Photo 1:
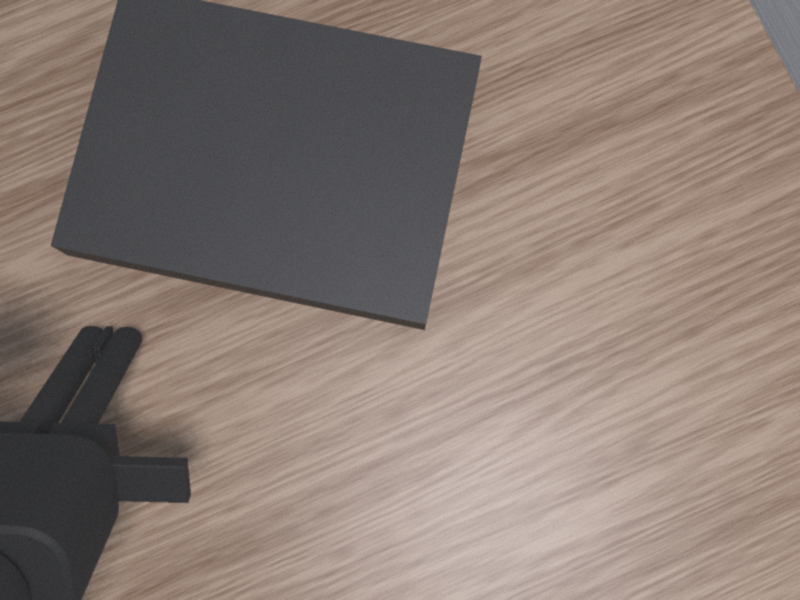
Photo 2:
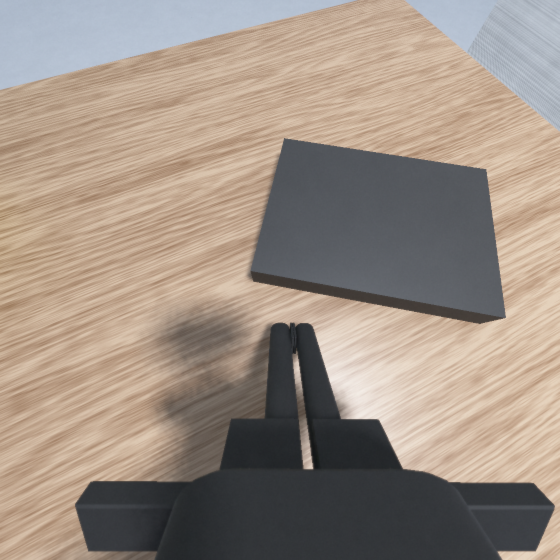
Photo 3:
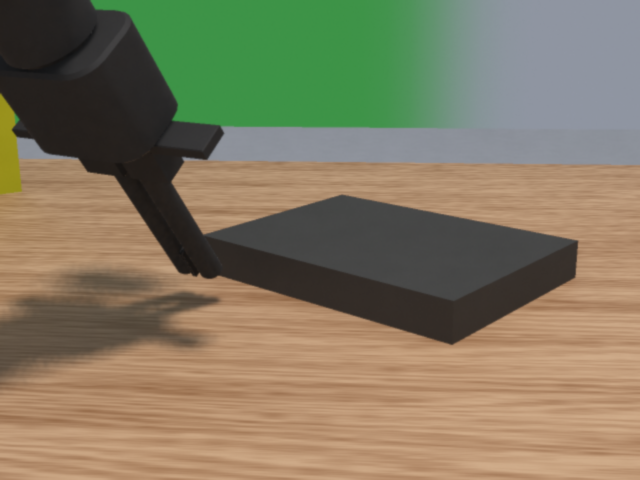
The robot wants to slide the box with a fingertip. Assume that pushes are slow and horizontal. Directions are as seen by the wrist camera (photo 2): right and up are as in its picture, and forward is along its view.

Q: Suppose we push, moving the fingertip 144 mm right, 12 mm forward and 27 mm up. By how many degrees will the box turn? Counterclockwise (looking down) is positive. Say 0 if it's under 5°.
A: 12
